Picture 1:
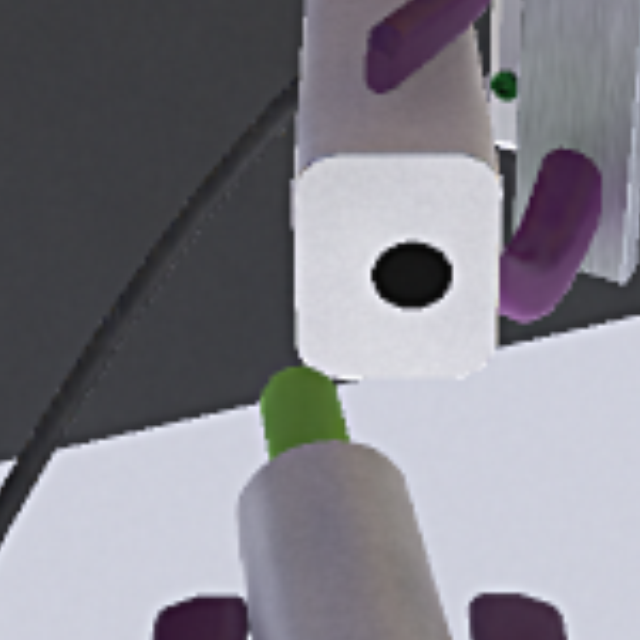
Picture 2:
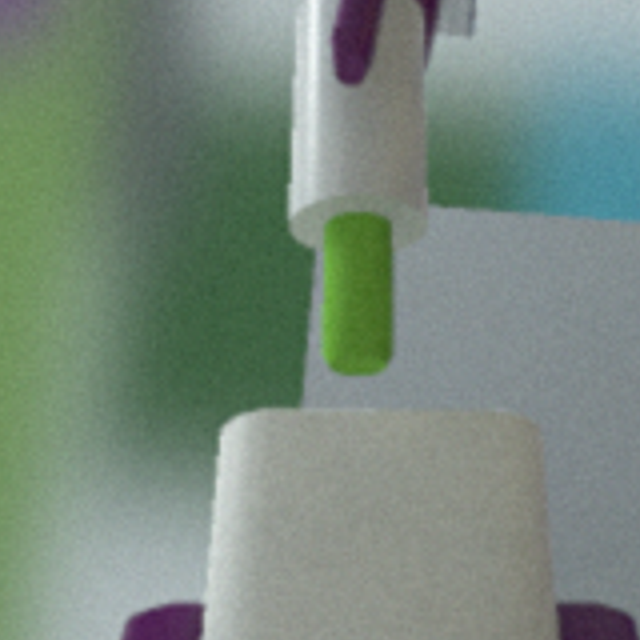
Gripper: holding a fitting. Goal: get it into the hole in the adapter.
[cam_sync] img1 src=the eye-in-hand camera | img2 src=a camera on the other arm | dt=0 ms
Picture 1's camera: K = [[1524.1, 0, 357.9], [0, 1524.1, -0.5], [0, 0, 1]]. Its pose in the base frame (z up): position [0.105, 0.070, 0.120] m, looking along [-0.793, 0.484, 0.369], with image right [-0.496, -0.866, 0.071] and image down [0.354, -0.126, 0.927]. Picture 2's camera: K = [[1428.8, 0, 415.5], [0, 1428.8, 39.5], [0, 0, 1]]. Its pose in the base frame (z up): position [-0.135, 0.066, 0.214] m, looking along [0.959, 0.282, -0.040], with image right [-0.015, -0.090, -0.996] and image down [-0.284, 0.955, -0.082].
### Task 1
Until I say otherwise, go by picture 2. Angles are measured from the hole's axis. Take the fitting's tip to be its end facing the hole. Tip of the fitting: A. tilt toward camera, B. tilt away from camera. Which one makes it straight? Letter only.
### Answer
A
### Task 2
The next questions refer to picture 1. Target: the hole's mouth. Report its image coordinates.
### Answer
(412, 275)
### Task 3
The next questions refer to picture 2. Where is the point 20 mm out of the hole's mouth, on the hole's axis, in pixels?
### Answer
(376, 278)
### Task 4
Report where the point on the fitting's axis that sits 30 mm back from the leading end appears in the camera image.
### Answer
(359, 124)
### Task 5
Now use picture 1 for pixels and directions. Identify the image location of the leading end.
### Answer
(297, 392)
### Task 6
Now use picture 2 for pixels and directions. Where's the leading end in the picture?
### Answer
(357, 366)
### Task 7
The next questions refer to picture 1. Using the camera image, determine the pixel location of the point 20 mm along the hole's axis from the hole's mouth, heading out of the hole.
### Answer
(419, 394)
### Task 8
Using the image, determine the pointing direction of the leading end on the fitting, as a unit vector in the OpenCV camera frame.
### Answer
[-0.17, -0.41, 0.90]
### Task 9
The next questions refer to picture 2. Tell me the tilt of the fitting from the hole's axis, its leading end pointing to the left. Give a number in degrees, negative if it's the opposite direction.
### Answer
-1
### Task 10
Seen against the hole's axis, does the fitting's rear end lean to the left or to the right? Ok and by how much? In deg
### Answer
left, 1°
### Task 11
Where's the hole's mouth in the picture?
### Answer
(374, 458)
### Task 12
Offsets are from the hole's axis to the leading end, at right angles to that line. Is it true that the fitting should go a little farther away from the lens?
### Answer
No
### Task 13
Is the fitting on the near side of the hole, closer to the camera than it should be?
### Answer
No
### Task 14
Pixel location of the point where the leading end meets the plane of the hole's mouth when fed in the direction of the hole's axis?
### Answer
(355, 516)
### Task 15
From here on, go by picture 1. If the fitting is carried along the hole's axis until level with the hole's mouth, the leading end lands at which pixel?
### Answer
(302, 291)
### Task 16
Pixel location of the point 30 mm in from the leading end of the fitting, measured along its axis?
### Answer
(348, 628)
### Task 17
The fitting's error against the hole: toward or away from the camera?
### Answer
Away
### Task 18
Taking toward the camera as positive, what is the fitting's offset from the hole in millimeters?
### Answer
-2.0 mm
